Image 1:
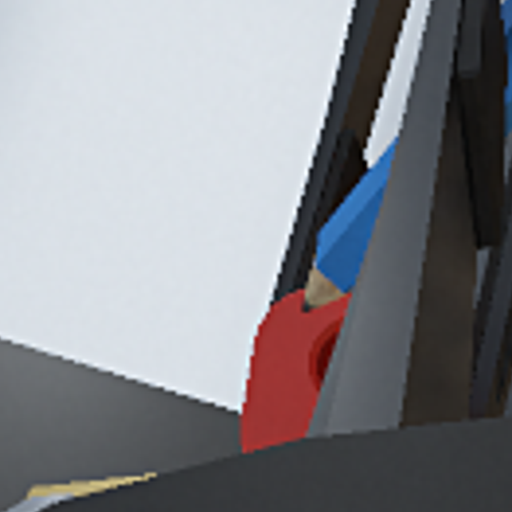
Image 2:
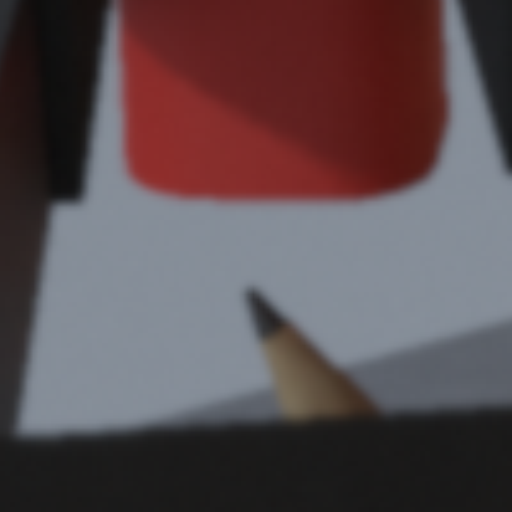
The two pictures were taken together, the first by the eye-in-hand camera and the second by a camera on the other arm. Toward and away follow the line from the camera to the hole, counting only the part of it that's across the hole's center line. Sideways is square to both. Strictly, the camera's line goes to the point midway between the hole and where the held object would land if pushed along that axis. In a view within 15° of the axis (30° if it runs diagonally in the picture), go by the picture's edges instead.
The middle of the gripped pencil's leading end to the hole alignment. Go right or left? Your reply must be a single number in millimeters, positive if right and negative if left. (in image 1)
3.3
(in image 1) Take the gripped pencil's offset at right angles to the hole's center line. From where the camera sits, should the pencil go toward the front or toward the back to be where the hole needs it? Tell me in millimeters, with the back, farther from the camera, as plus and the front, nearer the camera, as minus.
-3.9 mm
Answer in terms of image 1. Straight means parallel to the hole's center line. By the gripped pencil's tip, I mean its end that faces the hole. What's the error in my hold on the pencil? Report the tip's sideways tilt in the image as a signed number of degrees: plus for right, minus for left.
-29.7°
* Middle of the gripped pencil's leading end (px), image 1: (304, 309)
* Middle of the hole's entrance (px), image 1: (352, 358)
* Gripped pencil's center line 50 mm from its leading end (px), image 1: (478, 102)
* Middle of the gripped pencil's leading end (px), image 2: (248, 290)
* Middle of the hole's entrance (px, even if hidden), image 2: (307, 156)
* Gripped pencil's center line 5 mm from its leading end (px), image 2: (285, 348)
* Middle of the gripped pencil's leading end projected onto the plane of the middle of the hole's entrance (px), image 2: (241, 164)
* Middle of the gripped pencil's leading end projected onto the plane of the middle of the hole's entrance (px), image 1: (318, 343)
